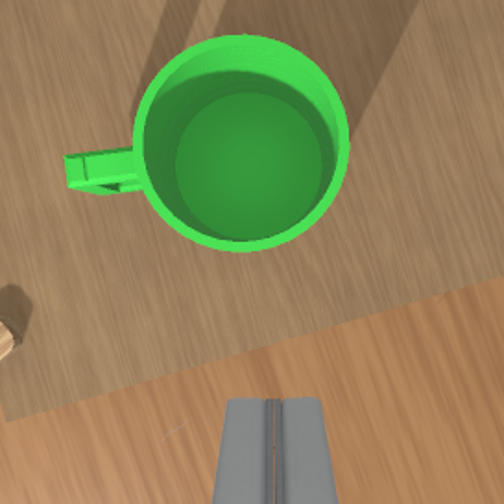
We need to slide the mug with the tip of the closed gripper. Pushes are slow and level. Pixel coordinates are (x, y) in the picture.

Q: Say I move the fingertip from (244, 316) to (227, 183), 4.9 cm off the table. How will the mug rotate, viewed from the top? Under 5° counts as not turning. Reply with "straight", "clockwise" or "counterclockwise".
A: straight
